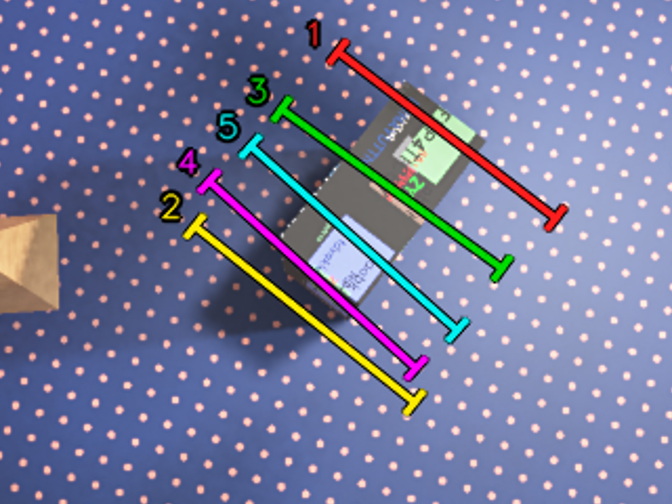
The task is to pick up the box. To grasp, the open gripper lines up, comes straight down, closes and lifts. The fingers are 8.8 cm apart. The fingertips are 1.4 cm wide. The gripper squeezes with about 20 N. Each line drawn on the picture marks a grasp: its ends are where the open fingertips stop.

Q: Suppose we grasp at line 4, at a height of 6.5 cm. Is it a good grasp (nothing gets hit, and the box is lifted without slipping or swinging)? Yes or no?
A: Yes
